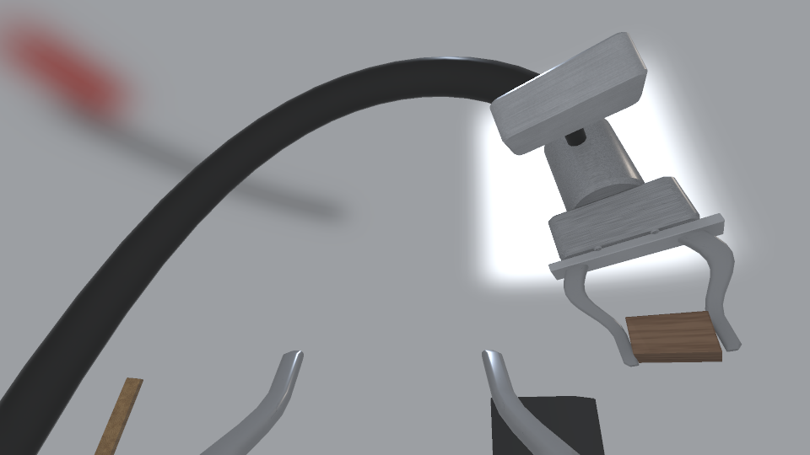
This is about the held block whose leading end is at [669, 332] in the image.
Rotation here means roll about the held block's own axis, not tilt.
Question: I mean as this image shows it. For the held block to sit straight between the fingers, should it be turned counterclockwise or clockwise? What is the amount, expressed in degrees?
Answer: 9° counterclockwise
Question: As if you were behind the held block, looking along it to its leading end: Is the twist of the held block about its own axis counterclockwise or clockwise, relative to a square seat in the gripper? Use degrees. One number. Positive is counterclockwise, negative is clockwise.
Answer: 9
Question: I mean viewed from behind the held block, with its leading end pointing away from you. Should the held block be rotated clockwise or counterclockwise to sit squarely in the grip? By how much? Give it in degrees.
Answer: 9° clockwise
